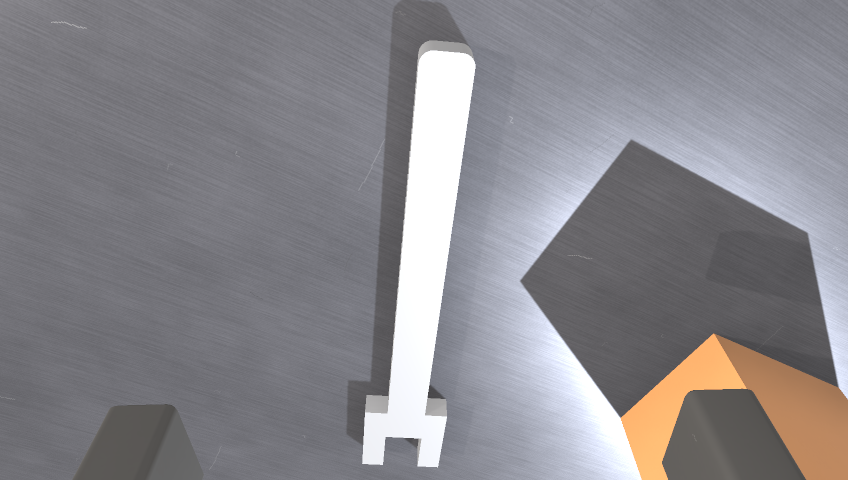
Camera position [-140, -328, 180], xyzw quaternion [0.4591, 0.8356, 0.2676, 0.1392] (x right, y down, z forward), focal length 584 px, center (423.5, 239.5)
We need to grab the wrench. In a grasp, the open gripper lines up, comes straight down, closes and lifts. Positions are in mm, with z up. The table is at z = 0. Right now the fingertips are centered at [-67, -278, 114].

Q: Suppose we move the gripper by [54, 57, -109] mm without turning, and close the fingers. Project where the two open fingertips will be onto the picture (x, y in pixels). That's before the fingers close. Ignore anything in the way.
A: [364, 326] and [576, 320]

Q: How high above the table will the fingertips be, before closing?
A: 5 mm

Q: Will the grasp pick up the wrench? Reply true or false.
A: true

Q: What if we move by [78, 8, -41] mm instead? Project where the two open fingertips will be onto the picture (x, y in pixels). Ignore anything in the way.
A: [169, 469] and [450, 461]

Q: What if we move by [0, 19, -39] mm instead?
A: [316, 328] and [668, 318]

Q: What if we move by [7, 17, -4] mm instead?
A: [266, 468] and [696, 456]
